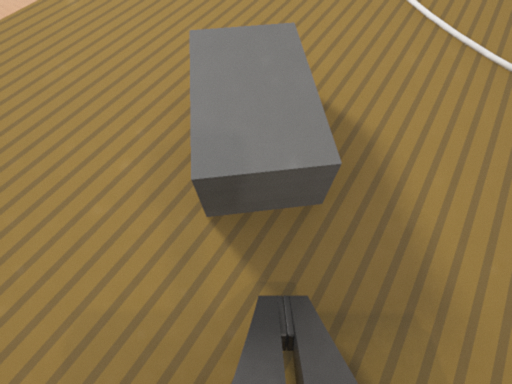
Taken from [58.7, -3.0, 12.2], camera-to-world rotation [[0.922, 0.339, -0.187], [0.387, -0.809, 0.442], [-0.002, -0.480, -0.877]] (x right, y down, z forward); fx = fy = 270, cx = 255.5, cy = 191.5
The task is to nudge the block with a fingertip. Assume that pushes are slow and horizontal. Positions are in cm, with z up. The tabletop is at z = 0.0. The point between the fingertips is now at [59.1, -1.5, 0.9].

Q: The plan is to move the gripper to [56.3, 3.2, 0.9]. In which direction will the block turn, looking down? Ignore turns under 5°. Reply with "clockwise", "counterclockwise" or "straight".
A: straight
